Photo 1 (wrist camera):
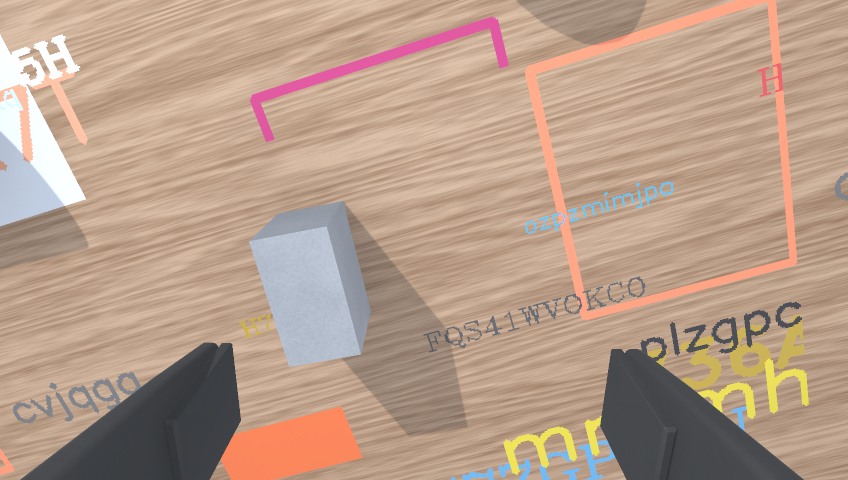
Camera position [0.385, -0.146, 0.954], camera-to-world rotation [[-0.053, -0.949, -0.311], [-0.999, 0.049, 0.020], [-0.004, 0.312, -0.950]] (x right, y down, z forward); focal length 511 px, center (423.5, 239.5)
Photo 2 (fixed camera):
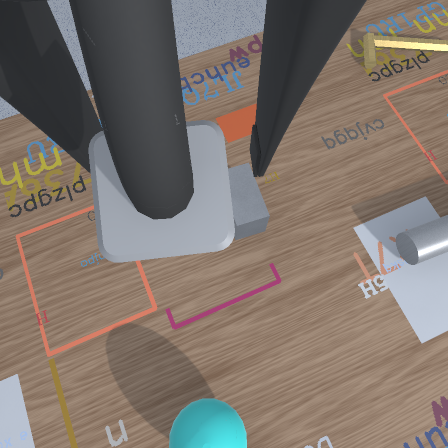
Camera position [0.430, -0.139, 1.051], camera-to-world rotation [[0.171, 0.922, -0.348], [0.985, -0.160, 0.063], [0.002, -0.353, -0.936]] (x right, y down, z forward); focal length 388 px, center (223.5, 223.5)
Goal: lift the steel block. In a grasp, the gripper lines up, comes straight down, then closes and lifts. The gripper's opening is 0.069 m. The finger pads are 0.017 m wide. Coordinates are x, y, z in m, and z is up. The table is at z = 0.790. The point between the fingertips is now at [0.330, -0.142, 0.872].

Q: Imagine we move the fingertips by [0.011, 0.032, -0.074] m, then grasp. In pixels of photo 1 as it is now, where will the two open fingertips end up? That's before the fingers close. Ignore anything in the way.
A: [215, 222] and [430, 225]

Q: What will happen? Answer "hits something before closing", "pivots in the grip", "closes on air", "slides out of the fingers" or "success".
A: success
